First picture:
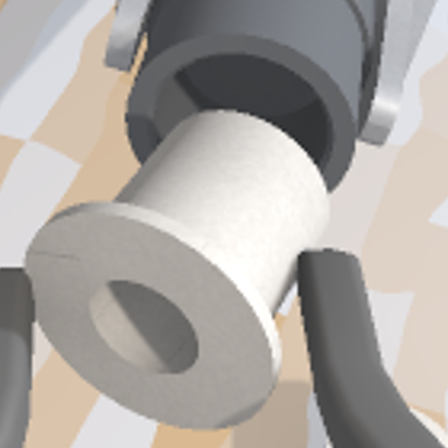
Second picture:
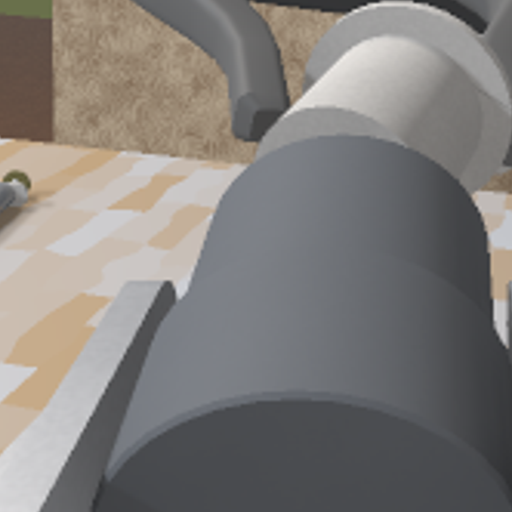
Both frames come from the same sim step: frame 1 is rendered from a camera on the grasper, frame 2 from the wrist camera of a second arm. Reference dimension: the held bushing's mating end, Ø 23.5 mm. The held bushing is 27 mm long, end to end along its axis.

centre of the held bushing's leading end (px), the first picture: [243, 189]
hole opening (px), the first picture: [239, 133]
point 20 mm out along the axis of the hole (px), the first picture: [217, 231]
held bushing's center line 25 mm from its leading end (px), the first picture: [151, 317]
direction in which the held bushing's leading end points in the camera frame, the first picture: [0.45, -0.66, 0.60]
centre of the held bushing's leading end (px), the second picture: [340, 193]
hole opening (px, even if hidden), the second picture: [349, 256]
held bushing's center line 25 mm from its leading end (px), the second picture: [404, 110]
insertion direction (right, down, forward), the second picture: [0.00, 0.45, -0.89]
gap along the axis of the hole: 12 mm
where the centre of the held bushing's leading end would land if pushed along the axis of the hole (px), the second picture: [331, 251]
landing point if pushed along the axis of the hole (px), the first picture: [254, 133]
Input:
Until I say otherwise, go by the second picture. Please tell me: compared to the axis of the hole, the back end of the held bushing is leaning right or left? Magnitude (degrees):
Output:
right, 17 degrees
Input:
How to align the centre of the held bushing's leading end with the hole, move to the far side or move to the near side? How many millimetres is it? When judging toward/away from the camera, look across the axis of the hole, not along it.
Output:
0 mm
